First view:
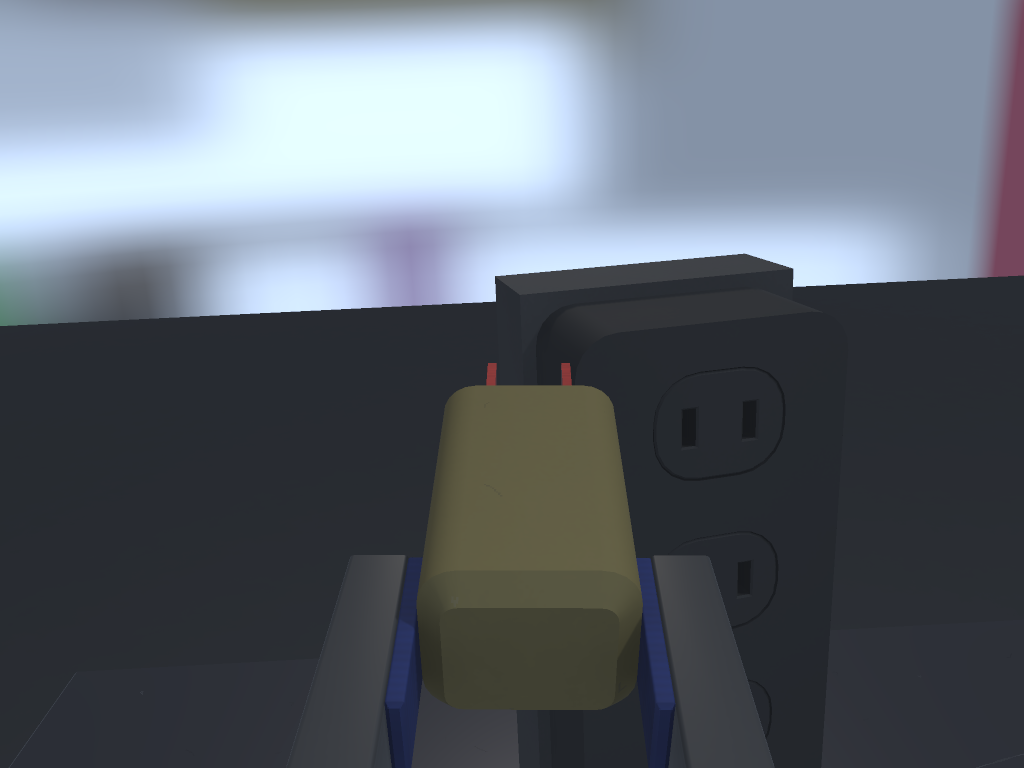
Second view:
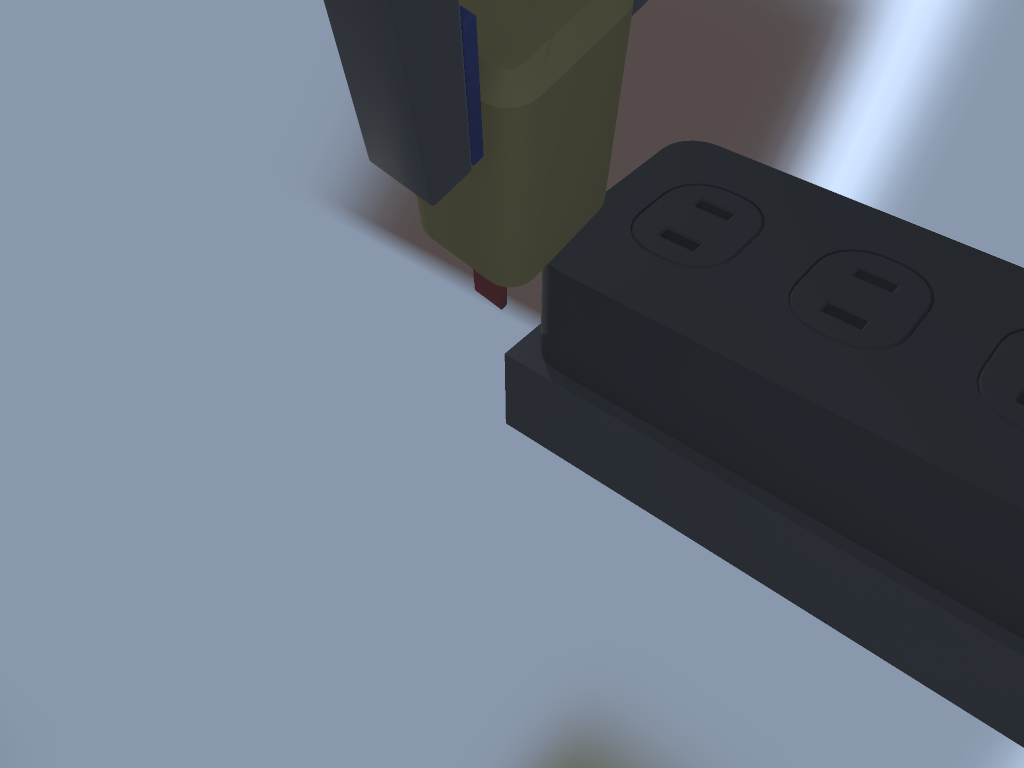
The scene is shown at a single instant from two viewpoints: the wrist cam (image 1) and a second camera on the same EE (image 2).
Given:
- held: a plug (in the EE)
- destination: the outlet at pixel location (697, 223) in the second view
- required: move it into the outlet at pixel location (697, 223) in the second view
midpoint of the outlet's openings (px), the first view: (720, 424)
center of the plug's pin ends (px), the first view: (528, 377)
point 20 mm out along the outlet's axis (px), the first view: (772, 461)
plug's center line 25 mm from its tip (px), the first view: (529, 459)
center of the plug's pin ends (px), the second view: (513, 274)
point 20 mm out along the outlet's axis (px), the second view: (712, 134)
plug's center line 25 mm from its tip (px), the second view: (513, 193)
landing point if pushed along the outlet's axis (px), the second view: (514, 290)
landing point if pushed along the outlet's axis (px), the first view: (523, 371)
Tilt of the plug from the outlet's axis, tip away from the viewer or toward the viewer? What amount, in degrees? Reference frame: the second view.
20° away
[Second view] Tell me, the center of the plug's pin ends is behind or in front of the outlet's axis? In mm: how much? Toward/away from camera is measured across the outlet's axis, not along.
24.5 mm in front
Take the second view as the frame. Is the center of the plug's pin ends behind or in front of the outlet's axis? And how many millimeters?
24.5 mm in front
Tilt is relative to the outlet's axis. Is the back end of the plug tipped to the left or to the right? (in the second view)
right
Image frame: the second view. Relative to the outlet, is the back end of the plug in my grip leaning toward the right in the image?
Yes
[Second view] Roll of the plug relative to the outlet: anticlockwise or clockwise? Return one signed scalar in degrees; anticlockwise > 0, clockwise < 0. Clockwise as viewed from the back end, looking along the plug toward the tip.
0
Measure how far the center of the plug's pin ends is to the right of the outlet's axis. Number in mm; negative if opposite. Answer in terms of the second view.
-33.7
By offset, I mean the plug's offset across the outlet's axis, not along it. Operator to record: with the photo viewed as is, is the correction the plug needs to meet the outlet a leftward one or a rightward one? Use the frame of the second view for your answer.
Rightward
